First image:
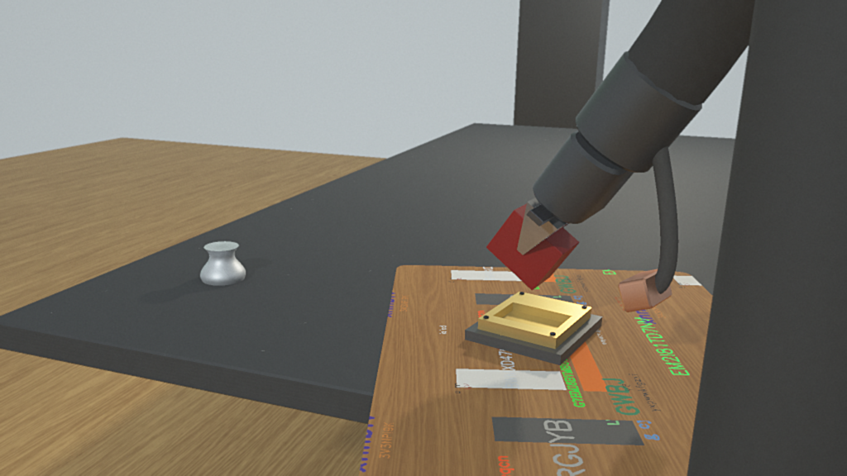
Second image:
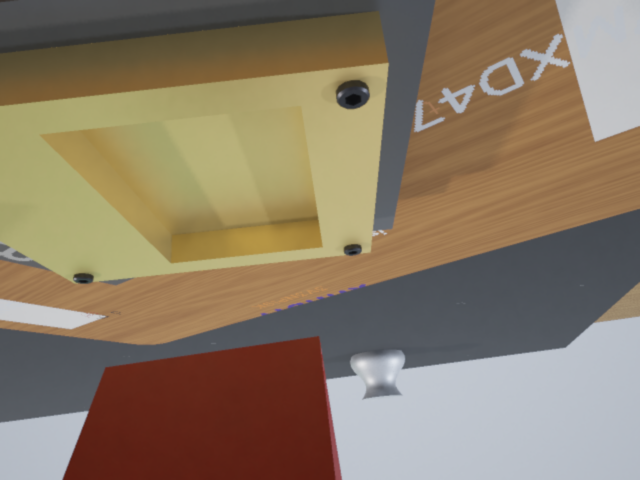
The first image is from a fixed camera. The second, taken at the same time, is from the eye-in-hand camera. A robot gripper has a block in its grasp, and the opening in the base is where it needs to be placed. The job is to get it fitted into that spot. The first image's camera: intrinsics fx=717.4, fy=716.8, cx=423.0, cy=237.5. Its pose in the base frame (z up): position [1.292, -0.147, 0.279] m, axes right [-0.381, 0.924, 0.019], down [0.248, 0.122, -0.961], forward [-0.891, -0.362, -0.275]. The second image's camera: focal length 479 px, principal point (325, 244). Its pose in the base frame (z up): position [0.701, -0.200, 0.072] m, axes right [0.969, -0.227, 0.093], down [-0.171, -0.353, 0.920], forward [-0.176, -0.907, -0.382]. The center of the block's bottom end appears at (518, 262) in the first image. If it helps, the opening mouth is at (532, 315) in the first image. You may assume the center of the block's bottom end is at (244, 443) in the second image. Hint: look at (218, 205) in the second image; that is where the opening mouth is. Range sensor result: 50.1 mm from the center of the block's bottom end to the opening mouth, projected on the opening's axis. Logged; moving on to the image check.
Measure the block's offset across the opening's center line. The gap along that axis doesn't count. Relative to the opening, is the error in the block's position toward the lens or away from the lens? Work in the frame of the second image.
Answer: Away from the lens
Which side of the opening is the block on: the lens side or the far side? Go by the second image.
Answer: the far side
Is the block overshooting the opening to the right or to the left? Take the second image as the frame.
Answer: right
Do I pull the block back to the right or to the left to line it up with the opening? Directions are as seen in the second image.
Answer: left
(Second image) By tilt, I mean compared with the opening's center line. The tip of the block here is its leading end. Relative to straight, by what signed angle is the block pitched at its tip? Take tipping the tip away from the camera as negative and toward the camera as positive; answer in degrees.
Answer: -34.1°
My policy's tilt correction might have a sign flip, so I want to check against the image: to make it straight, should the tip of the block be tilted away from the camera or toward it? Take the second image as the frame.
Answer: The tip should be tilted toward the camera.
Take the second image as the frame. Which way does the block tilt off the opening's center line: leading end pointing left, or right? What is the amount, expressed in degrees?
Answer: Right, 4.8°
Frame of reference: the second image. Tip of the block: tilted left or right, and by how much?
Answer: Right by 4.8°
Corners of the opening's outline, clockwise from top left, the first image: (492, 315), (512, 302), (572, 315), (554, 330)
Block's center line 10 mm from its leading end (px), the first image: (523, 255)
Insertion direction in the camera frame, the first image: [-0.02, 0.96, 0.28]
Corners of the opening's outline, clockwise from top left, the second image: (38, 134), (301, 105), (322, 247), (171, 263)
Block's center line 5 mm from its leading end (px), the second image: (243, 464)
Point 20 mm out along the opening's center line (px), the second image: (219, 290)
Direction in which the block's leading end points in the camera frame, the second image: [-0.09, -0.54, 0.84]
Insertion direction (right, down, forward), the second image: [-0.09, -0.92, 0.38]
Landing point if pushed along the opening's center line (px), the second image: (239, 236)
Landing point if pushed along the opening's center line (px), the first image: (515, 312)
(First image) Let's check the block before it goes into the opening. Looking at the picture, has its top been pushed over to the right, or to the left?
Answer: Right
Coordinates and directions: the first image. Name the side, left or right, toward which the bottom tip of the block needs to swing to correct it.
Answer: right
